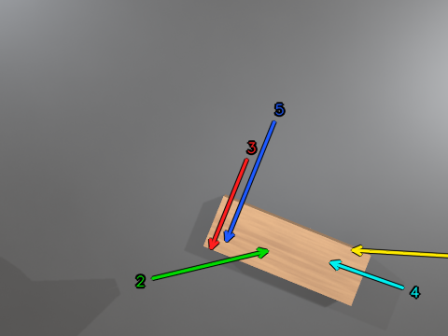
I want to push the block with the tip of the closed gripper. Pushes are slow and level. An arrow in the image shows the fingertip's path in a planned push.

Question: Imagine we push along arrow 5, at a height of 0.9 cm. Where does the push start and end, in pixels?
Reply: From (274, 122) to (226, 240)

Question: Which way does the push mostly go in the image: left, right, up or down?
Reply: down

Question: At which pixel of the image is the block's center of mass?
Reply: (286, 248)

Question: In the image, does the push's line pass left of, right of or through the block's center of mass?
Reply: Left of it

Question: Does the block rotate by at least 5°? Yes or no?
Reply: Yes
